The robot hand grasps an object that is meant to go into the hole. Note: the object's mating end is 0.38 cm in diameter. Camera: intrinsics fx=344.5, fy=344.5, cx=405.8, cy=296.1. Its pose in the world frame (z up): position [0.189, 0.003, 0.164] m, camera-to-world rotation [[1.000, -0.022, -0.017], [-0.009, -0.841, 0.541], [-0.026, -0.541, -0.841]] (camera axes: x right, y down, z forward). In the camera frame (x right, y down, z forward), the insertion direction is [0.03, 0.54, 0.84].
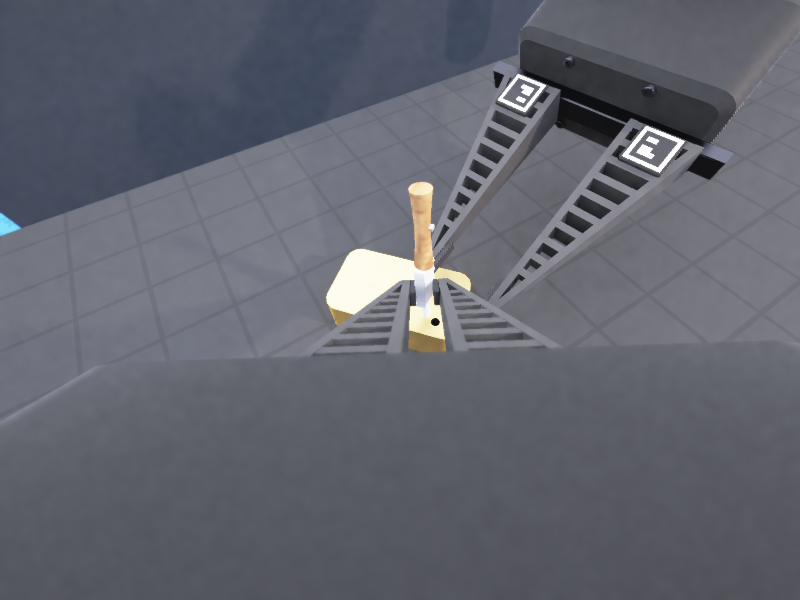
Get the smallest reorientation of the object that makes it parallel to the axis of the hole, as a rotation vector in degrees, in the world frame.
[9, 3, 0]
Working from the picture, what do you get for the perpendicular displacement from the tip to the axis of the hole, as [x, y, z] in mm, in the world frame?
[4.2, -2.0, 0.0]
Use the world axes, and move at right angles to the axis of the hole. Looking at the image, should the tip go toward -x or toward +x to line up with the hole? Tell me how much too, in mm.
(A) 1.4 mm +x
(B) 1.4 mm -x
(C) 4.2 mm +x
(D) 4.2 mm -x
C
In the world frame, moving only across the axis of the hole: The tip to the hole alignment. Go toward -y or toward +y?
-y
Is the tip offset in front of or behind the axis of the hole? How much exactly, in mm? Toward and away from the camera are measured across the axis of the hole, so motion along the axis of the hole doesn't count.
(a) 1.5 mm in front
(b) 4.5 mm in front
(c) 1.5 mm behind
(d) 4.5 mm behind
c
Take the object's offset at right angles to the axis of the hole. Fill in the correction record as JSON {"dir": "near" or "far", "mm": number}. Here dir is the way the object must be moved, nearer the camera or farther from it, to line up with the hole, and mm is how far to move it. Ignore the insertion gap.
{"dir": "near", "mm": 1.5}
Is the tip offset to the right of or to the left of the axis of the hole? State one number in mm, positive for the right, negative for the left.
-4.4
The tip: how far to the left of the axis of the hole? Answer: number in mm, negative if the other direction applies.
4.4
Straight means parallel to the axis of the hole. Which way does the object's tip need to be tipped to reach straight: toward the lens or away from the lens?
Away from the lens, by 9°.
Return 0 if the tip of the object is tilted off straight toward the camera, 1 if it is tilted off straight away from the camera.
0
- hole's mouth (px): [435, 322]
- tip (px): [426, 315]
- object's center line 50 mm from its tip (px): [422, 226]
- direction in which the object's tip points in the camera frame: [0.07, 0.67, 0.74]
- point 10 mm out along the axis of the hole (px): [436, 311]
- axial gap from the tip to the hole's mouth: 3.2 mm
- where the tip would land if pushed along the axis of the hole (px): [426, 318]
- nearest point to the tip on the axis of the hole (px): [435, 318]
